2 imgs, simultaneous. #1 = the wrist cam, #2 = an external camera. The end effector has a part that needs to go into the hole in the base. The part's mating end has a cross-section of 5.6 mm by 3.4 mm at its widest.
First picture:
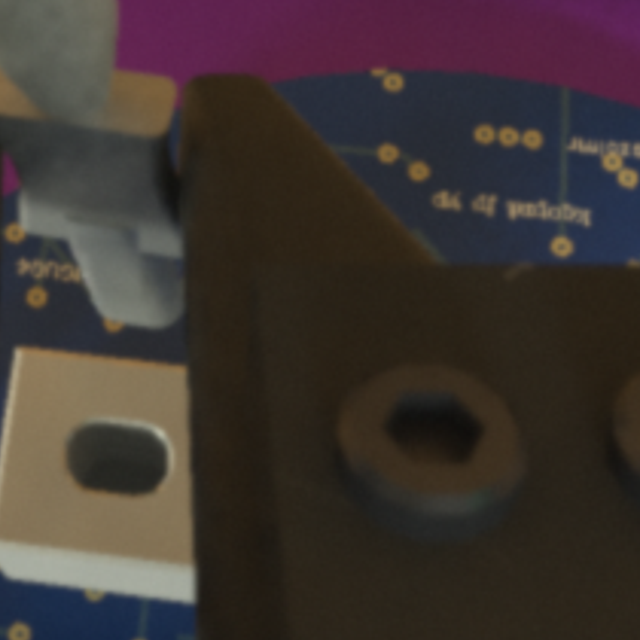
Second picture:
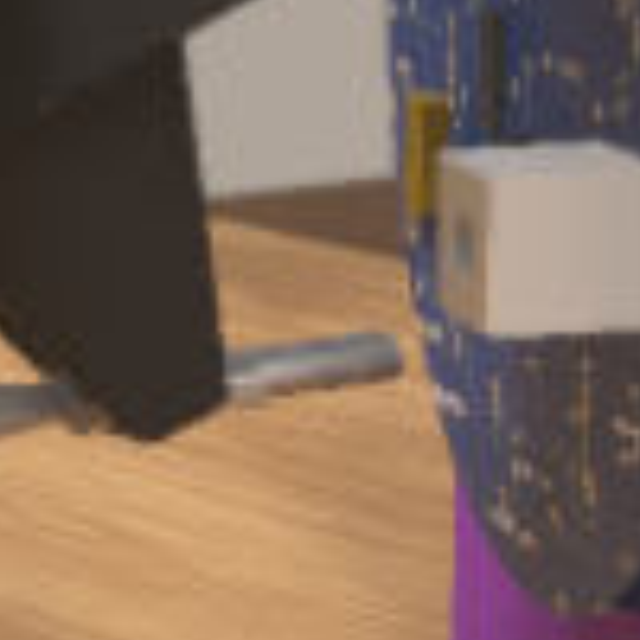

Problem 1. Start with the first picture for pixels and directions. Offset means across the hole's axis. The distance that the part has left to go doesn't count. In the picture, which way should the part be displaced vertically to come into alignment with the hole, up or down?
Down

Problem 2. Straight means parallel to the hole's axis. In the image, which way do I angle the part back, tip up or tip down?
Tip up

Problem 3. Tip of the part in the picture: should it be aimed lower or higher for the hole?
higher

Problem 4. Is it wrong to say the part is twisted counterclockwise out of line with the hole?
Yes

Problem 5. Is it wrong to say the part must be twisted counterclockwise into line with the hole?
No

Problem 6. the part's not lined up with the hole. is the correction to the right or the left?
to the left

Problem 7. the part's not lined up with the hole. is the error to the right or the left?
to the right

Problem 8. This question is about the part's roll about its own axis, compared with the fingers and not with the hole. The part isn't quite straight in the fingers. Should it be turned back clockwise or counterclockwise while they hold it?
It should be turned back counterclockwise, 13.6 degrees.

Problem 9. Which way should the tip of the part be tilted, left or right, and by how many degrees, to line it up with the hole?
Left, 4.8 degrees

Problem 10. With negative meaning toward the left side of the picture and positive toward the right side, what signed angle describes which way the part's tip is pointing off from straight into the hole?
+4.8°
